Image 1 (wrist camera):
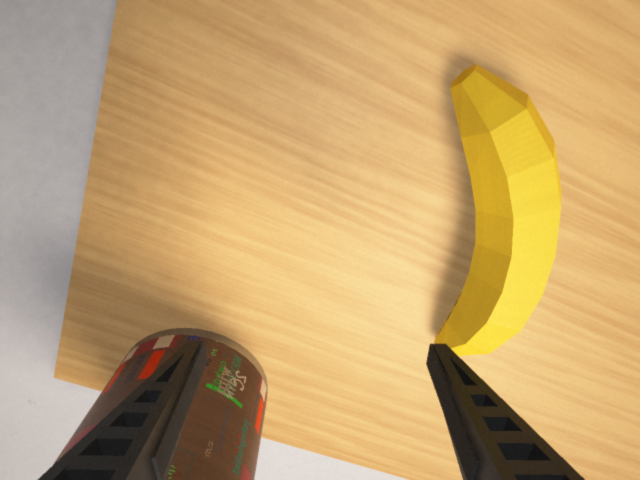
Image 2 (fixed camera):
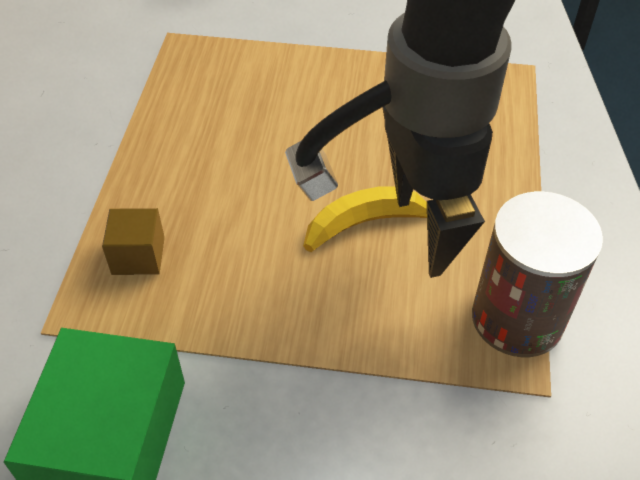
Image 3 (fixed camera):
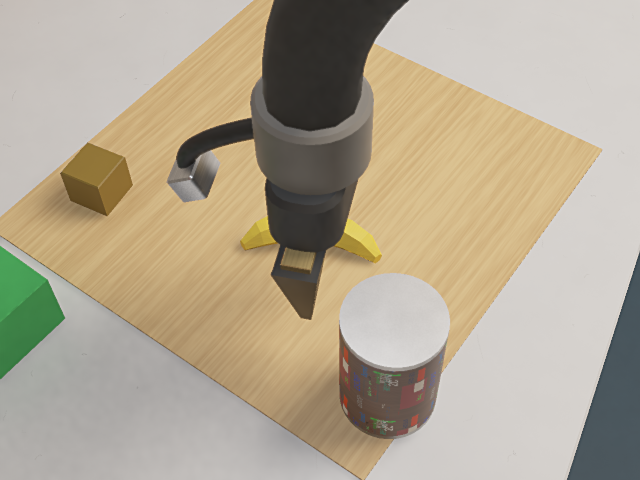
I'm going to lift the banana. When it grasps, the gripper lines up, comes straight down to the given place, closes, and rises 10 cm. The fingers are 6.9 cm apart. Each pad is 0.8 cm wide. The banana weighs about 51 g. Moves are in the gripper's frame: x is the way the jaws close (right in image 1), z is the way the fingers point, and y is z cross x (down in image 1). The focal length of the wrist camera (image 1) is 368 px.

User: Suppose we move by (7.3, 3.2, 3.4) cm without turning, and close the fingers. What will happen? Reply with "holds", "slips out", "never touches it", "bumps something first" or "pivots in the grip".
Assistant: slips out

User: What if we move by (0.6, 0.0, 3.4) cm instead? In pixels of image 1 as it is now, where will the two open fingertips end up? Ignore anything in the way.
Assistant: (244, 290) and (419, 292)

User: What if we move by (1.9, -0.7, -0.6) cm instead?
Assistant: (263, 348) and (503, 351)

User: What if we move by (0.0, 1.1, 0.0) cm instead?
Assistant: (210, 378) and (422, 380)

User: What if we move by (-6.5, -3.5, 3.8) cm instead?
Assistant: (45, 201) and (235, 204)

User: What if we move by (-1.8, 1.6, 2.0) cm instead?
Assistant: (178, 344) and (360, 347)

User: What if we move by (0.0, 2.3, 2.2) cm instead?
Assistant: (228, 357) and (404, 359)

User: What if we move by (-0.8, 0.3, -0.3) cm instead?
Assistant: (179, 364) and (403, 367)
